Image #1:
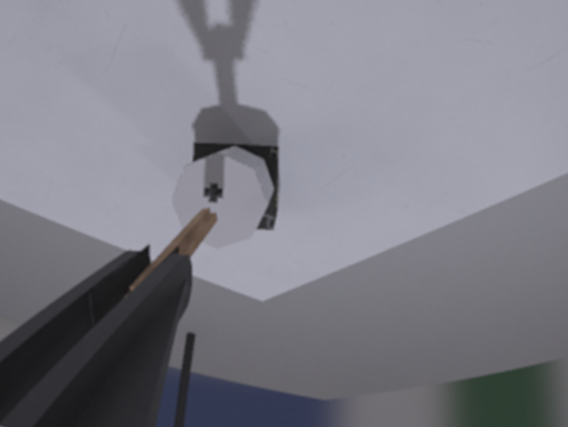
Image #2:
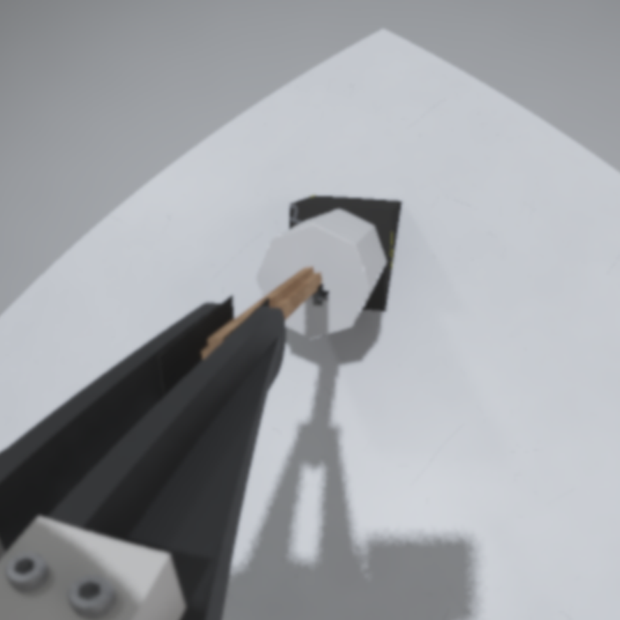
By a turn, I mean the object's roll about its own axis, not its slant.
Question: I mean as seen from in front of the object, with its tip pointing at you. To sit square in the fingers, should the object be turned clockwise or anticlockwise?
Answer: anticlockwise
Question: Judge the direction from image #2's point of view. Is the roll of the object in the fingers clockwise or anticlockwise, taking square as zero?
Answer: anticlockwise
